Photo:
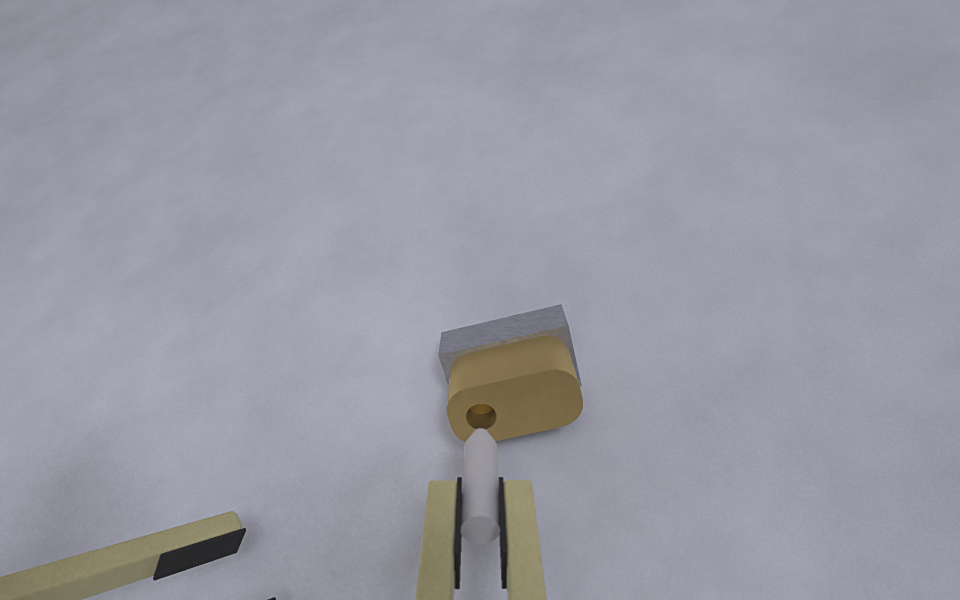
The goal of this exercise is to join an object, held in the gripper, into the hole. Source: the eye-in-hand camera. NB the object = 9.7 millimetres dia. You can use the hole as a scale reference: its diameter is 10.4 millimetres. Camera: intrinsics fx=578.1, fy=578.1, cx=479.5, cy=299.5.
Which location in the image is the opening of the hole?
x=481, y=416

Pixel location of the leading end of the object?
x=480, y=434

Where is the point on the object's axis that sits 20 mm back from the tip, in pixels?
x=480, y=482

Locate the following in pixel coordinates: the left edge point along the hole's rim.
x=465, y=417

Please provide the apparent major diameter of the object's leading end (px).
15

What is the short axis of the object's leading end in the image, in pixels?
12

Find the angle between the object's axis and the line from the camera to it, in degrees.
40

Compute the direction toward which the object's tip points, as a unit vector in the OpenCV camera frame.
[0.00, -0.45, 0.90]

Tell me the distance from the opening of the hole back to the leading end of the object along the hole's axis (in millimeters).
17.2

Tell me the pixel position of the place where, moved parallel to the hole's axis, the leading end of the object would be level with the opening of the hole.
x=480, y=403

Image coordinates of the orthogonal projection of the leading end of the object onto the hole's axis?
x=481, y=448

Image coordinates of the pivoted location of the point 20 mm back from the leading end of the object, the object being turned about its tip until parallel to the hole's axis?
x=481, y=478

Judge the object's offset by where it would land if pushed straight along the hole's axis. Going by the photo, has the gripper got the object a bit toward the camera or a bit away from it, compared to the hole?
A bit toward the camera, 5.3 mm.

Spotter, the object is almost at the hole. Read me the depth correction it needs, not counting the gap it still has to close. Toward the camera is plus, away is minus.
-5.3 mm

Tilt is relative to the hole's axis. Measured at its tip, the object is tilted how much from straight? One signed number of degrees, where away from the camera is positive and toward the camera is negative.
-4°
